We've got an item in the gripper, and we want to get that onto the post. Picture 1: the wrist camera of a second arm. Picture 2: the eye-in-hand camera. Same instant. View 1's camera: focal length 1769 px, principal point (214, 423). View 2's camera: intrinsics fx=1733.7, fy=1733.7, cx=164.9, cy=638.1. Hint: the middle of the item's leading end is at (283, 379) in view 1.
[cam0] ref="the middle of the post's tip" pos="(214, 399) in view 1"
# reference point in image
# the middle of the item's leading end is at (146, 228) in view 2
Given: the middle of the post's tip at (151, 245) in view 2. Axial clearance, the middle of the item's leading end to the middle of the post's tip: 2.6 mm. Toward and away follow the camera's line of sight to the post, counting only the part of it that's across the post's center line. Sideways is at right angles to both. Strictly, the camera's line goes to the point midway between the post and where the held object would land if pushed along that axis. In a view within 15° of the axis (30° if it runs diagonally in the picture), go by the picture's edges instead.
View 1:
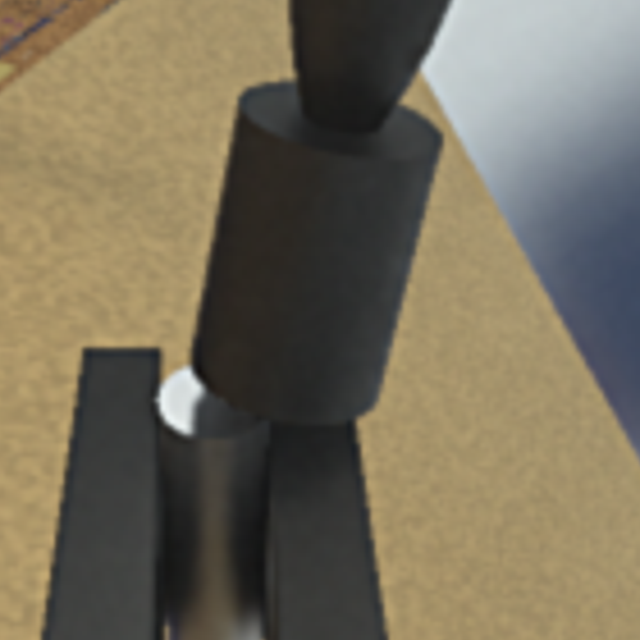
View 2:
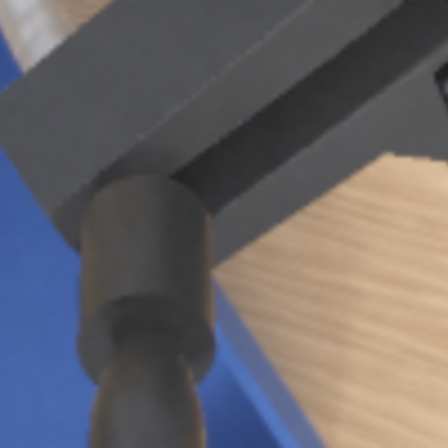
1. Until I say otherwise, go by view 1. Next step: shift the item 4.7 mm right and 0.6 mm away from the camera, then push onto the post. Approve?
No. That move goes the wrong way. Swing the item's back end 10° left and 16° toward the camera, pivoting on its leading end. Move the item 4.7 mm left and 0.6 mm away from the camera. Then guide it straight on.
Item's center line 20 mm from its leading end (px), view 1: (345, 100)
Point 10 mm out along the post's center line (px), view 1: (214, 290)
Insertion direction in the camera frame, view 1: [0.00, 0.71, 0.71]
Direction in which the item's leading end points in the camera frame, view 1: [-0.17, 0.86, 0.48]
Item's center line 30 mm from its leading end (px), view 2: (146, 430)
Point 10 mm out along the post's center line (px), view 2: (183, 305)
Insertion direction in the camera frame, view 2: [-0.32, -0.74, 0.59]
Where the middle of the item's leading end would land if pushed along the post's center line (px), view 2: (138, 213)
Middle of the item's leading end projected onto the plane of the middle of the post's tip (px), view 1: (282, 406)
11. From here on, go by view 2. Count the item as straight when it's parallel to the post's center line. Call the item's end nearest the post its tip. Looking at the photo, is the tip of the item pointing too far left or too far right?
It's pointing too far right.
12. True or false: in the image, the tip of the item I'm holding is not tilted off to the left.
True
